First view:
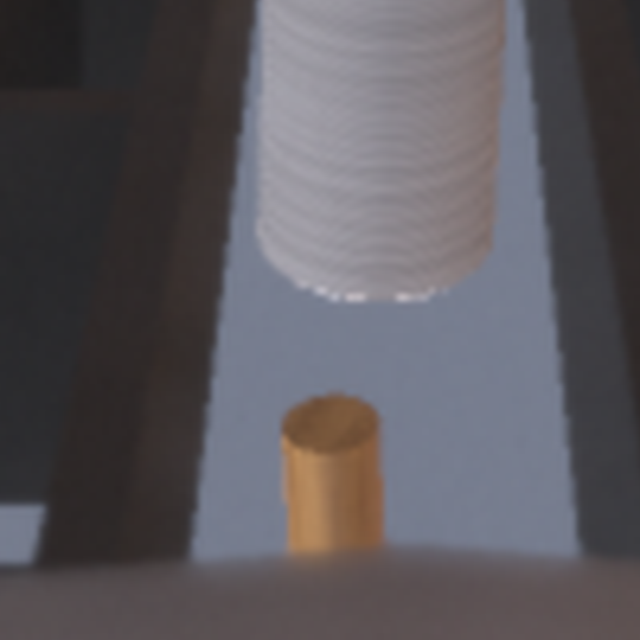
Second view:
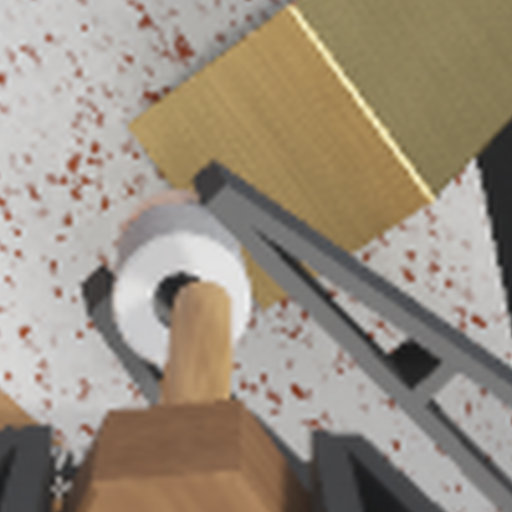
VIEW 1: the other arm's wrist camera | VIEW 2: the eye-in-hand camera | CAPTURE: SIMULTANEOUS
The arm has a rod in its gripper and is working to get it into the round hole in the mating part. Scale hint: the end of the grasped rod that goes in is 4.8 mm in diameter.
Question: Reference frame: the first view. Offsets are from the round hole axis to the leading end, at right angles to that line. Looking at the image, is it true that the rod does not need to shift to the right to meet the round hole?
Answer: No
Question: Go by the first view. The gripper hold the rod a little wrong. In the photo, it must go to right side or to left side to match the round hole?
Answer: Right side
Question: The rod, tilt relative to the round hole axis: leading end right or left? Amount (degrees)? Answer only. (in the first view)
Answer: 5° left
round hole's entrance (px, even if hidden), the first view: (375, 238)
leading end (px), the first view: (330, 423)
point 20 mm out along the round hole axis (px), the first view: (361, 583)
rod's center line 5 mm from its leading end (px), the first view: (335, 510)
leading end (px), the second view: (203, 310)
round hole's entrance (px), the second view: (182, 302)
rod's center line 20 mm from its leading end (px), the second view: (197, 375)
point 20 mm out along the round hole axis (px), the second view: (185, 344)
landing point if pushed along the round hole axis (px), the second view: (200, 289)
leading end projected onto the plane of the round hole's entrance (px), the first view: (337, 241)
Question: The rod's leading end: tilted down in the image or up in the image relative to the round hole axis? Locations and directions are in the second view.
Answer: up
